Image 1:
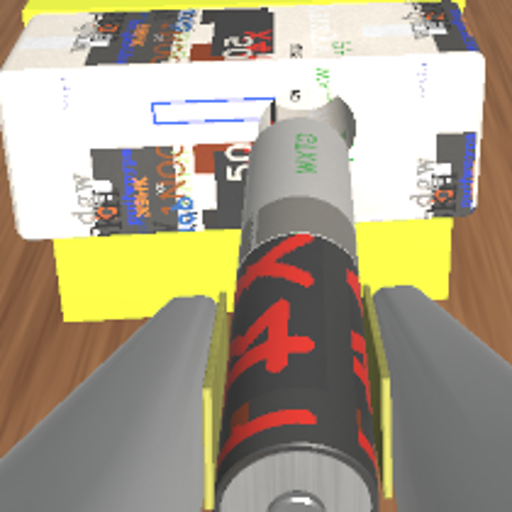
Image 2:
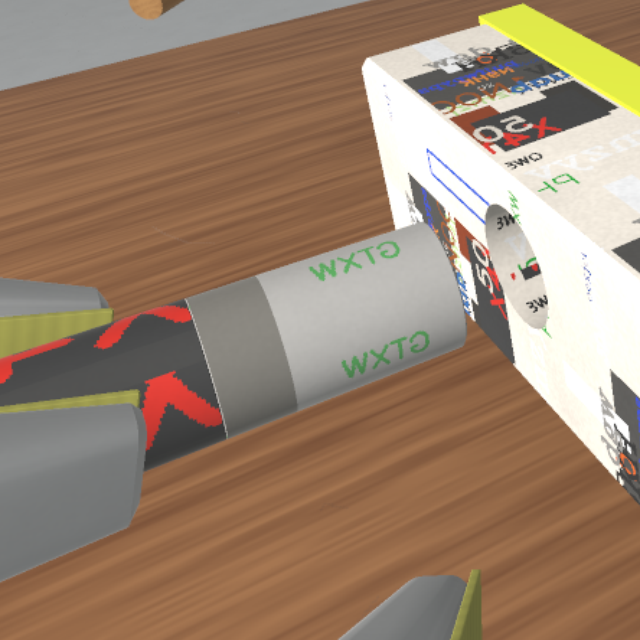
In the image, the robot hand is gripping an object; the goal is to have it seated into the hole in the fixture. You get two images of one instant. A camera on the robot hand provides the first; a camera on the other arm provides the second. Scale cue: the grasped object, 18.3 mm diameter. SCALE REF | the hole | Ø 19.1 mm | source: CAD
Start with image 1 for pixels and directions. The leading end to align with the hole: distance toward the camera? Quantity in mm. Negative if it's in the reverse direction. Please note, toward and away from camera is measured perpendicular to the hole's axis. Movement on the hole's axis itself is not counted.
-0.9
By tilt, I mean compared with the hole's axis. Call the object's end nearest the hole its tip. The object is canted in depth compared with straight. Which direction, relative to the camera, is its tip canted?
Away from the camera
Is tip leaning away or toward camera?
away
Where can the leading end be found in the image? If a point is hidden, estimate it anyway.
[299, 160]
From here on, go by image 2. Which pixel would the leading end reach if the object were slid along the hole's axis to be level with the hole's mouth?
[508, 256]
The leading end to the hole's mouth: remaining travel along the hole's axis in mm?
10.3 mm
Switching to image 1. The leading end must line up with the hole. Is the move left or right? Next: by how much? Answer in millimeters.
1.9 mm right
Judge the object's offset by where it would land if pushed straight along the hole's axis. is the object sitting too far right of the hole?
no
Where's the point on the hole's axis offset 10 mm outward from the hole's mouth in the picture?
[309, 162]
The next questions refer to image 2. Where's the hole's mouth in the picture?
[515, 266]
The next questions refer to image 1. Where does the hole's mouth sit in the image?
[307, 130]
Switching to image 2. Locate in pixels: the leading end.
[442, 283]
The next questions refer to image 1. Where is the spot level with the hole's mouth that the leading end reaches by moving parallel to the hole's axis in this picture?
[297, 127]
